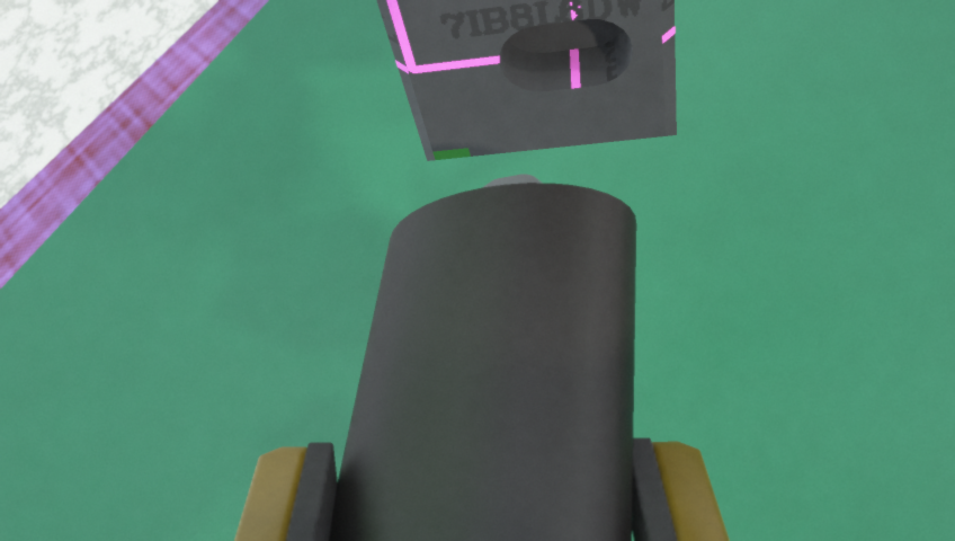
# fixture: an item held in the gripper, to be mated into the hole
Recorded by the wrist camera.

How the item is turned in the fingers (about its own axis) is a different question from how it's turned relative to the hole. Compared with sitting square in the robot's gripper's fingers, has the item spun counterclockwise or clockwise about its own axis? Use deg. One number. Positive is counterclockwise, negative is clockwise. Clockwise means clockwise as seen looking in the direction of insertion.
21

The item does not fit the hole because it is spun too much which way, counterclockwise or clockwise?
counterclockwise

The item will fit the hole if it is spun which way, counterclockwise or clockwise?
clockwise

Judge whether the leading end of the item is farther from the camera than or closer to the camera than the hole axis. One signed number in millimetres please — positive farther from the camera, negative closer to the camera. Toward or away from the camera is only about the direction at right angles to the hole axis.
6

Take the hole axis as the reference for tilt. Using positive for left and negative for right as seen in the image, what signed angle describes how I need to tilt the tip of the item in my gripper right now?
5°

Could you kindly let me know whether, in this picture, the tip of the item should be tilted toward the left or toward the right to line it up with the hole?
The tip should be tilted toward the left.
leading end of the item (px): (514, 187)
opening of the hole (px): (565, 56)
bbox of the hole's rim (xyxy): [499, 19, 632, 91]
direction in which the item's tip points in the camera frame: [0.11, -0.80, 0.60]
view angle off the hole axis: 40°
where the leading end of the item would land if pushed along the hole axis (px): (515, 100)
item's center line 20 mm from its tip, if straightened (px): (513, 336)
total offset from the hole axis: 9 mm
